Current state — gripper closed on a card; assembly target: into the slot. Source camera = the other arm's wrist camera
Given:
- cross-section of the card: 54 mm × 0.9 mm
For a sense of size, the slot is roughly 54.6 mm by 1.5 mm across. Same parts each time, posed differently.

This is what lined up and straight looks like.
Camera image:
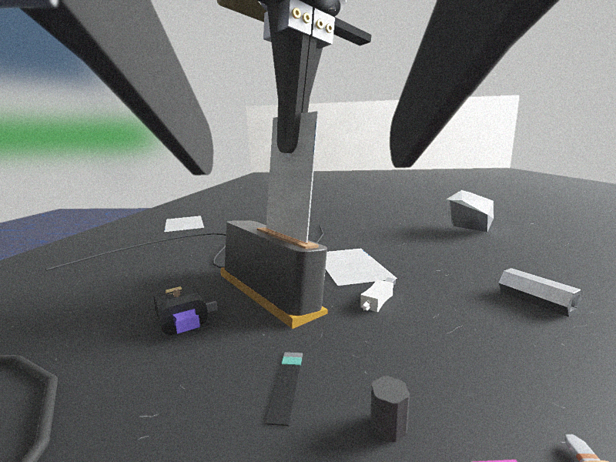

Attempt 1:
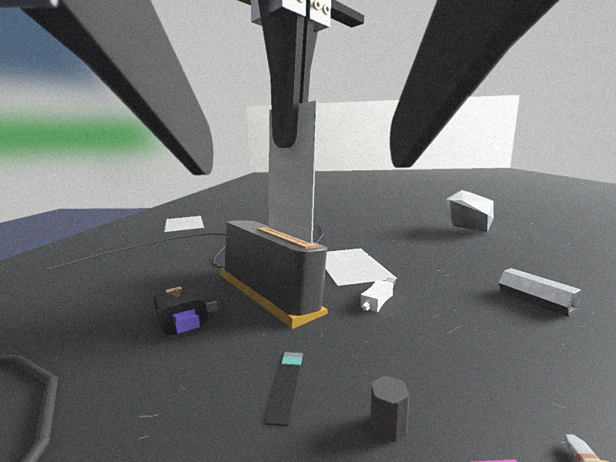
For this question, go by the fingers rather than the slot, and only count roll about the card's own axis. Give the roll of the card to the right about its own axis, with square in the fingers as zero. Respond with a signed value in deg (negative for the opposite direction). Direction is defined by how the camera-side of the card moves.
-7

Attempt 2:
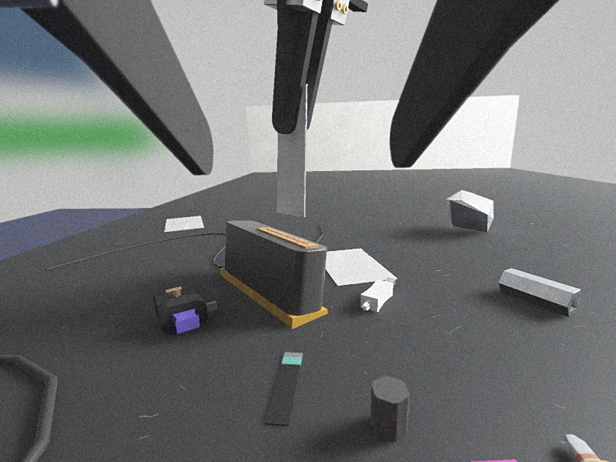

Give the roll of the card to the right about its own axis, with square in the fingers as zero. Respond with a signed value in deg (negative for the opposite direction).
-28
